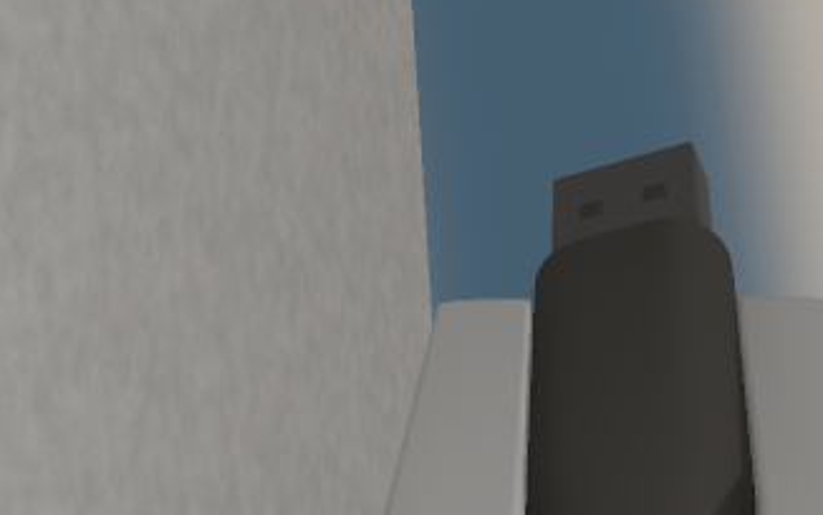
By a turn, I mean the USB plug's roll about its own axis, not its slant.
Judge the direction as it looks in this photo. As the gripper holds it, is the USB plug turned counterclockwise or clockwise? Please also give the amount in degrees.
Counterclockwise, 17.7°
